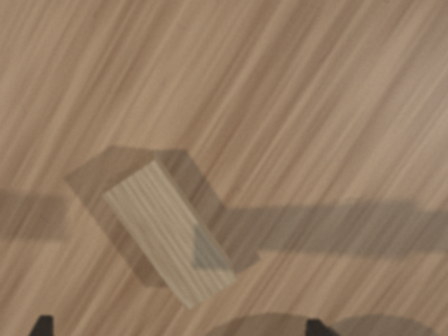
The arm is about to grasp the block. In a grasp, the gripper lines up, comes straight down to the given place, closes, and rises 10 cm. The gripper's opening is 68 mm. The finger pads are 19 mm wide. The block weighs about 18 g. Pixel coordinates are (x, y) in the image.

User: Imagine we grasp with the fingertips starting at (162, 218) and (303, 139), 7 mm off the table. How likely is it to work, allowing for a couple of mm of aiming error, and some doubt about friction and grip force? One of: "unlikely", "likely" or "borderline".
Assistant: unlikely
